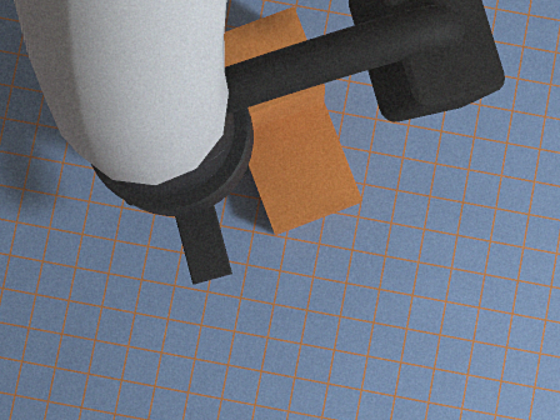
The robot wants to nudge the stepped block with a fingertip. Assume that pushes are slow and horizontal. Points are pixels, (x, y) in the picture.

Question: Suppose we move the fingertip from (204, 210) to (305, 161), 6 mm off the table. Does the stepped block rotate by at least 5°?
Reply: Yes.
